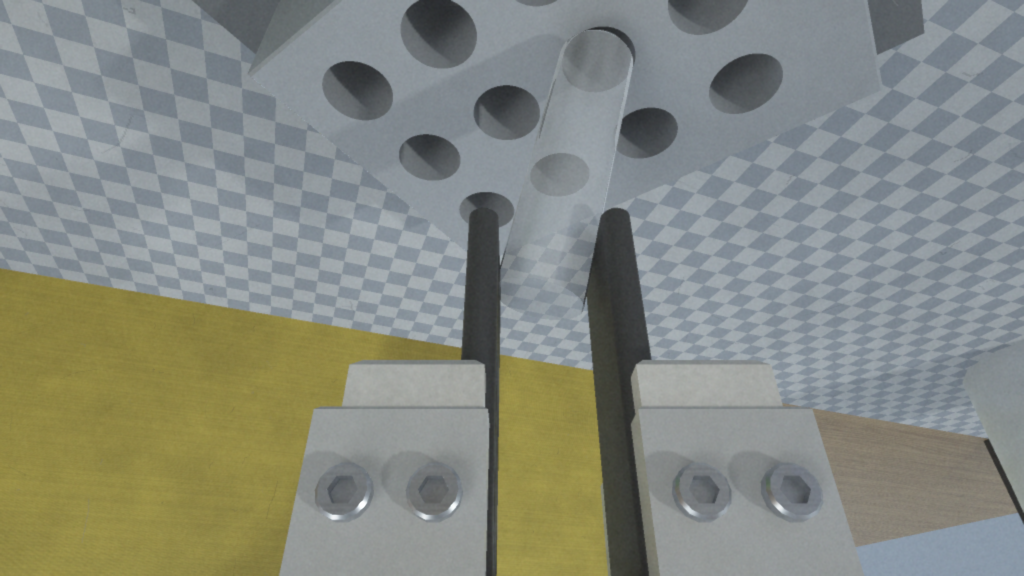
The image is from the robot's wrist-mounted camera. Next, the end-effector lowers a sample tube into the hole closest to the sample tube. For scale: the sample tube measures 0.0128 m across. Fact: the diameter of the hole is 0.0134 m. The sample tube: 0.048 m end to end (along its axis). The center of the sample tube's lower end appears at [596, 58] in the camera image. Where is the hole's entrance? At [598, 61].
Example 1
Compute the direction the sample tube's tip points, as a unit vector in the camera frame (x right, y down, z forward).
[0.23, -0.88, 0.42]
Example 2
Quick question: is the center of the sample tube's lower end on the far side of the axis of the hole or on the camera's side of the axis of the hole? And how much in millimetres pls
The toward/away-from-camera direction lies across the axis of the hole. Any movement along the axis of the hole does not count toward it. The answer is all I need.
Camera's side, 3.4 mm
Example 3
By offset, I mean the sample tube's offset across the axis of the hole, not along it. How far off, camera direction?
3.4 mm too close to the camera.
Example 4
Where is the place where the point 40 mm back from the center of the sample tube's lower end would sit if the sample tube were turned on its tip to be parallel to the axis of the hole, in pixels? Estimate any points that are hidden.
[621, 234]
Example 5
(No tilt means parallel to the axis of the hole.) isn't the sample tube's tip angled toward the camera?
yes
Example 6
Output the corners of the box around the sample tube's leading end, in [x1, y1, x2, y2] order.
[564, 29, 630, 84]
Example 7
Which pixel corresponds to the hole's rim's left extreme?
[562, 69]
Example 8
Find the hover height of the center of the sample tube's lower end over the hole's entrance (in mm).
4.0 mm
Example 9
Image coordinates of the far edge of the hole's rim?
[602, 91]
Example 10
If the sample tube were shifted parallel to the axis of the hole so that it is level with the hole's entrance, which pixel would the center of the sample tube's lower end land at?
[594, 44]
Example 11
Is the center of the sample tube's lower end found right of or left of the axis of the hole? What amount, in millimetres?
Left, 0.2 mm
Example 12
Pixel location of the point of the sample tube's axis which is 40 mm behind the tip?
[549, 253]
